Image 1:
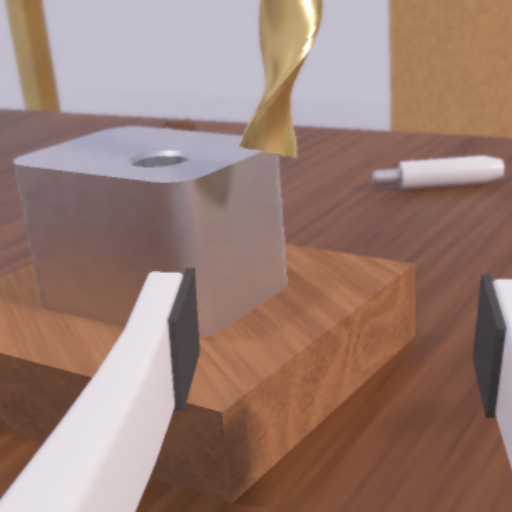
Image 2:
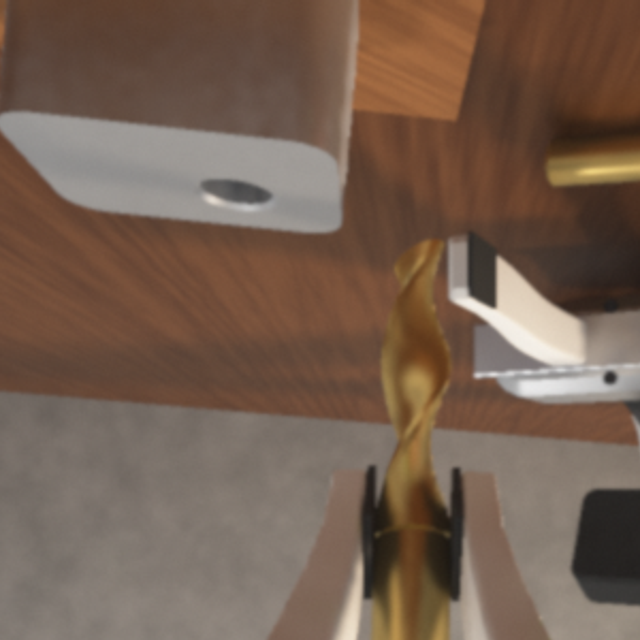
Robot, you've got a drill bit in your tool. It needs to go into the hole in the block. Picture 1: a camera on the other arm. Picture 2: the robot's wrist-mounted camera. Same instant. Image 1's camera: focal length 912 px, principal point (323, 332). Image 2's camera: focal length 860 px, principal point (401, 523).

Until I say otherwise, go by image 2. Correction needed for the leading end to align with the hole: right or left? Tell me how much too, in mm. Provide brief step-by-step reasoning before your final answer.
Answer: Leading end at (418, 256), hole at (236, 195)
Gap along the axis ≈ 5.3 mm
Pushed straight in, it lands at (421, 227)
Its miss has a component of 187.3 px right
Scale that way ≈ 5.84 px/mm
Offset = 187.3 / 5.84 = 32.1 mm
Answer: 32.1 mm left
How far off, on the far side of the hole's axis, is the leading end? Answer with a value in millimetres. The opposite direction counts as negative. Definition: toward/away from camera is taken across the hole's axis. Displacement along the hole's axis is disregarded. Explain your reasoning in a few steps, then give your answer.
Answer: Image 2: leading end at (418, 256), hole at (236, 195)
Image 1: leading end at (268, 152), hole at (160, 158)
Let g be the gap along the axis, d the offset away from image 2's camera, and s the offset to the right in image 2
s ≈ 32.1 mm
In image 2 it looks 5.0 mm out along the axis: 0.94 g + 0.33 d - 0.04 s = 5.0
In image 1 it looks 20.2 mm across the axis (right is positive): -0.71 d + 0.71 s = 20.2
Solving: g = 5.4 mm, d = 3.6 mm
Answer: 3.6
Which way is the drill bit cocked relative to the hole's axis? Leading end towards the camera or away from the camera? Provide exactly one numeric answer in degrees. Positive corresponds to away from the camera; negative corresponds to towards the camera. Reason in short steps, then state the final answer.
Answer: If it were straight, the drill bit would be seen about 73° from end-on
It's seen about 52° from end-on
Its rear end leans 73 - 52 = 21° towards the camera, so its leading end points away from the camera
Answer: 21
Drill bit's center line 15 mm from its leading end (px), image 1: (281, 72)
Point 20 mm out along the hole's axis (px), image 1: (147, 61)
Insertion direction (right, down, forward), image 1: [0.05, 0.91, 0.42]
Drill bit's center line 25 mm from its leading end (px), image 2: (416, 380)
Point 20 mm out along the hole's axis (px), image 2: (225, 314)
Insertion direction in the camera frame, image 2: [0.09, -1.00, 0.00]
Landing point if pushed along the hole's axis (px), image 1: (270, 179)
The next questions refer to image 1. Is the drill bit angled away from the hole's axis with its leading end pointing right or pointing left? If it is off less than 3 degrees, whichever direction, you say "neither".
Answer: Left
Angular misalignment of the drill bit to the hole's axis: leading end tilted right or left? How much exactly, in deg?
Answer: 14 degrees left
